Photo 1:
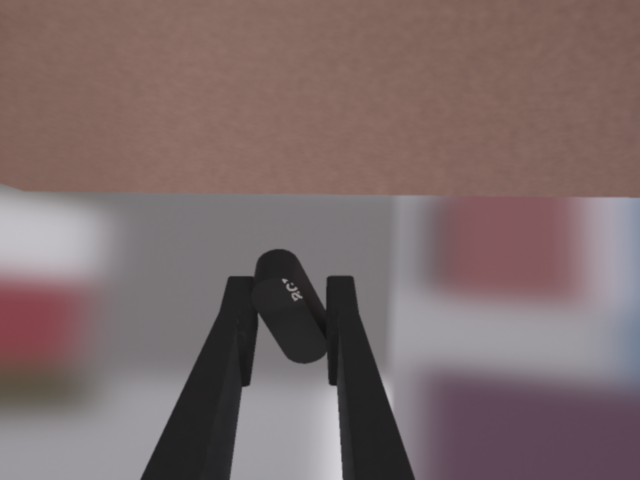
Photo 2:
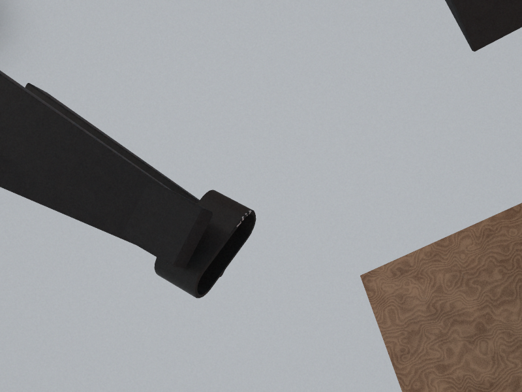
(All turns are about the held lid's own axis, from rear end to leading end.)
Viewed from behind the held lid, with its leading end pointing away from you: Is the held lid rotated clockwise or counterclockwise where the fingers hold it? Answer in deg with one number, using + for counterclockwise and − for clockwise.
24
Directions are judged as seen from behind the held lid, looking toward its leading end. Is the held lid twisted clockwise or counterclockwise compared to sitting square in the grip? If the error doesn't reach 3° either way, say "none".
counterclockwise
